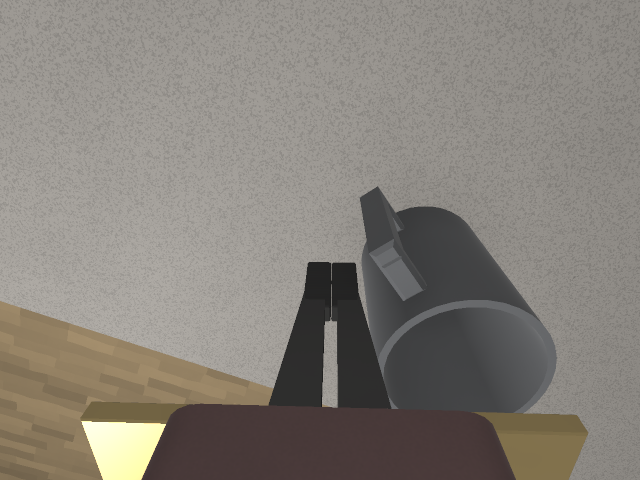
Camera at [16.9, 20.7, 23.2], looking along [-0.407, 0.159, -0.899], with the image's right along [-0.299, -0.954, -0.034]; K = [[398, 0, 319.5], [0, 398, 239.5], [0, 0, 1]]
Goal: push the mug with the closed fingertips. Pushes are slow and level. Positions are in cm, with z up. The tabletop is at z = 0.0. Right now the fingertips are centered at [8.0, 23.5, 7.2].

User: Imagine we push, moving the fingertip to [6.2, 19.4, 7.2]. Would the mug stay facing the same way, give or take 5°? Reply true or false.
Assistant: false

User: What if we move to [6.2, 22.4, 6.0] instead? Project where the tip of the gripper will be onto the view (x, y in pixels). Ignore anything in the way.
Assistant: [363, 283]

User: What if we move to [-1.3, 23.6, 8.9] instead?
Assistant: [379, 434]
